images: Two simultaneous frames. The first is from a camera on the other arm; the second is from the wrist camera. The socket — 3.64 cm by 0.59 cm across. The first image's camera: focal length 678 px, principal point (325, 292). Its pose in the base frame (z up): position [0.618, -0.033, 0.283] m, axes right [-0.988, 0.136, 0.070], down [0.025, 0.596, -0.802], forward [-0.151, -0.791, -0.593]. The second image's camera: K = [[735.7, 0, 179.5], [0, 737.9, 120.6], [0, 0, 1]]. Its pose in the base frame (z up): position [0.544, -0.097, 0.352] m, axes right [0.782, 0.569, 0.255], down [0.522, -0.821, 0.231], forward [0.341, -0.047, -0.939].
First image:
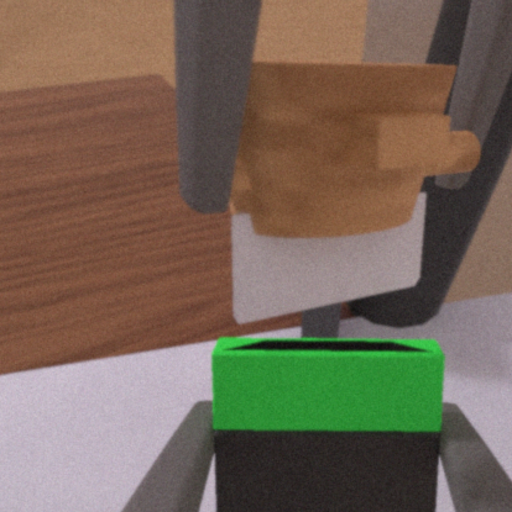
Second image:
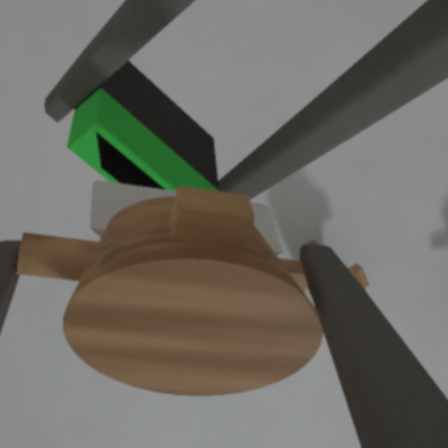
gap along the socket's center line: 10.6 mm
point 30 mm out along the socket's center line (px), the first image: (330, 171)
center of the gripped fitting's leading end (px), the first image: (324, 298)
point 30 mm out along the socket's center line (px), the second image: (144, 292)
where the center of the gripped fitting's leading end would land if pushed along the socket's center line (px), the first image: (323, 361)
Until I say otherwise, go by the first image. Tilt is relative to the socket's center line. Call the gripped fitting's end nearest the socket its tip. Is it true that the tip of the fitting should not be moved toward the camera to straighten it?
No
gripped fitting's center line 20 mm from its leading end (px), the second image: (187, 267)
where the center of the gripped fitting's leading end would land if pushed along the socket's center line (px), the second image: (178, 171)
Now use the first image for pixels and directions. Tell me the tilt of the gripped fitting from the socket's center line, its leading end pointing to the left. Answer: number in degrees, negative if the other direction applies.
0.9
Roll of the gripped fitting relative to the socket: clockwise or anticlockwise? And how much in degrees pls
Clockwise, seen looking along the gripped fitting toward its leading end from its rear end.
34.7° anticlockwise
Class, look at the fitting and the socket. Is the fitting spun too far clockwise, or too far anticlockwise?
anticlockwise
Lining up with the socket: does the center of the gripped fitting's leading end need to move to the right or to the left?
right
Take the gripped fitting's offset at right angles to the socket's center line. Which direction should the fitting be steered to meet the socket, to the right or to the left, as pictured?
It should be steered to the right.
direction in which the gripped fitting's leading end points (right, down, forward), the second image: [-0.07, -0.46, 0.88]
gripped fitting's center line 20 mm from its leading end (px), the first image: (328, 172)
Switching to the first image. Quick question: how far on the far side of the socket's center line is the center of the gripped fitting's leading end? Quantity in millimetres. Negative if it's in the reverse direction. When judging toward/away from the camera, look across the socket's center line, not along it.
-8.1
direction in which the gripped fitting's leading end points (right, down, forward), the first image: [-0.03, 0.94, 0.33]
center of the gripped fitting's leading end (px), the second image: (178, 203)
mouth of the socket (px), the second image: (148, 190)
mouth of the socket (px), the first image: (328, 345)
